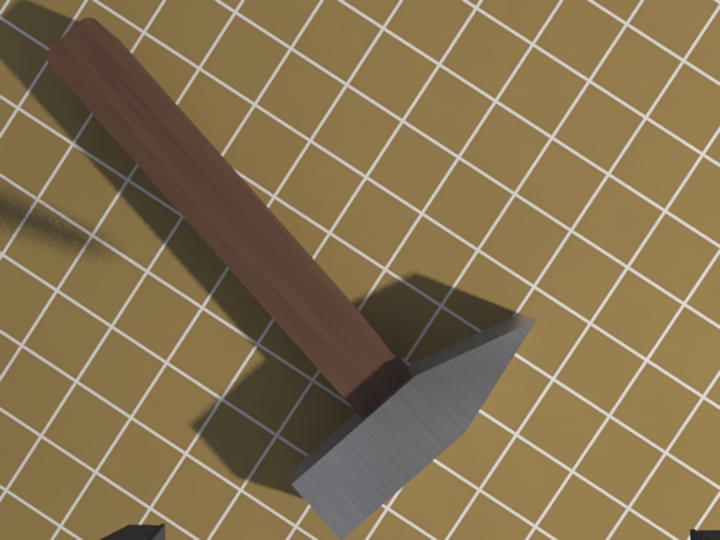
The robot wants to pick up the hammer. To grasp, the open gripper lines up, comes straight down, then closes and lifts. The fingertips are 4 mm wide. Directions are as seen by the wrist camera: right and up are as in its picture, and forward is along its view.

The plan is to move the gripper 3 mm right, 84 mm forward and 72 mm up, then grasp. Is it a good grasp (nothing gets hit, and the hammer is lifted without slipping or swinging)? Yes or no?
No
